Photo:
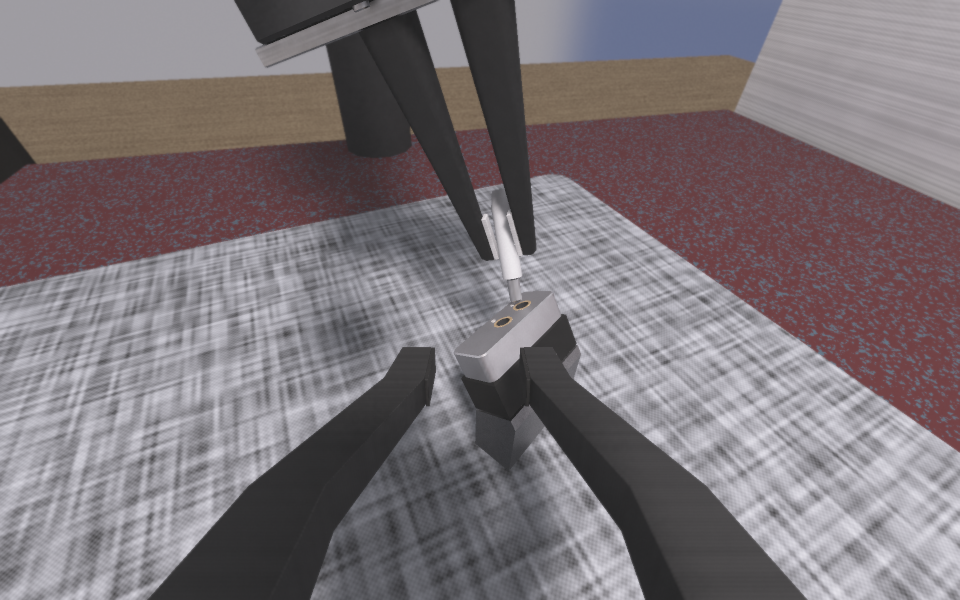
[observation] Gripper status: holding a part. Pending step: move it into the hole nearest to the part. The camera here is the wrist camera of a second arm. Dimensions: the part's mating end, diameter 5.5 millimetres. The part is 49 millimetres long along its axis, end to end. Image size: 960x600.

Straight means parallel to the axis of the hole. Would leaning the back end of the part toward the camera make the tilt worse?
No
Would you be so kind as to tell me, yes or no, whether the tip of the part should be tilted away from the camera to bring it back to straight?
Yes
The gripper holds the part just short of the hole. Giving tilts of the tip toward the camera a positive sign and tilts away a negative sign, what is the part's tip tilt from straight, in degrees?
+8°
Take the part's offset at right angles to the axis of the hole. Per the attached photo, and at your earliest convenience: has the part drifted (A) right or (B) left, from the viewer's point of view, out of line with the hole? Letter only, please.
B
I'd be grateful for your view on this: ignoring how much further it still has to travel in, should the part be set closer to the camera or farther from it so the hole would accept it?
closer
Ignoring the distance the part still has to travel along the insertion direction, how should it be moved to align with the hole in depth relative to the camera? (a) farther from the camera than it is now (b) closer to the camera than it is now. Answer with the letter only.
b
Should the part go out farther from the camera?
No
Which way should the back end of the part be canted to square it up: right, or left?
It should be canted left.
